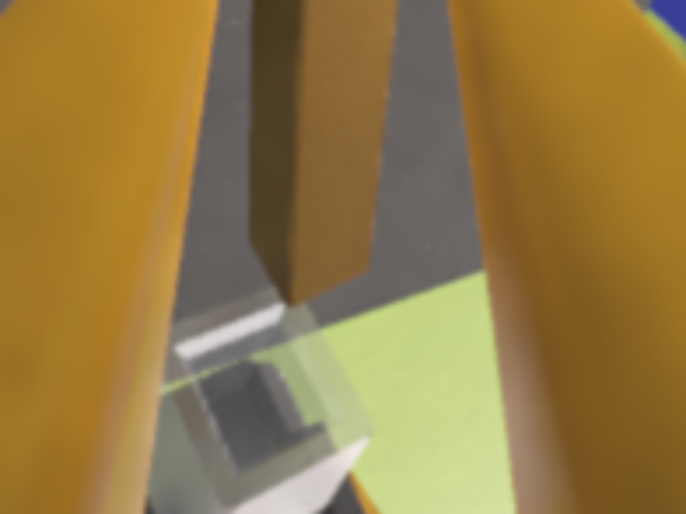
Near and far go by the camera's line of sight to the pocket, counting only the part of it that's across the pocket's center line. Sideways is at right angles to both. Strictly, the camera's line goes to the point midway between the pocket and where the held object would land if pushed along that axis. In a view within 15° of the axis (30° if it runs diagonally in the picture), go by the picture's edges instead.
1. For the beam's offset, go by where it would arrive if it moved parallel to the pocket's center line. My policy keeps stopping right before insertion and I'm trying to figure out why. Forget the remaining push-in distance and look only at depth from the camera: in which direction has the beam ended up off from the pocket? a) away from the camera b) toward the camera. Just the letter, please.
a
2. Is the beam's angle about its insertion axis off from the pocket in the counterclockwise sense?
No.
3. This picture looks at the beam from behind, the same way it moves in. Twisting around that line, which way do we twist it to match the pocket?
Counterclockwise.
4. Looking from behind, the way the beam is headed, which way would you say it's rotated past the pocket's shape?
Clockwise.
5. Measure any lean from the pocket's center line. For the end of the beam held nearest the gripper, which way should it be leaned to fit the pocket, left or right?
right
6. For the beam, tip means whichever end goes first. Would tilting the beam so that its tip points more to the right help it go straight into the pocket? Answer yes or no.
no
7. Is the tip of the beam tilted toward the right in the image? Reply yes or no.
yes
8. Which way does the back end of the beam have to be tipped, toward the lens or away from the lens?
Away from the lens
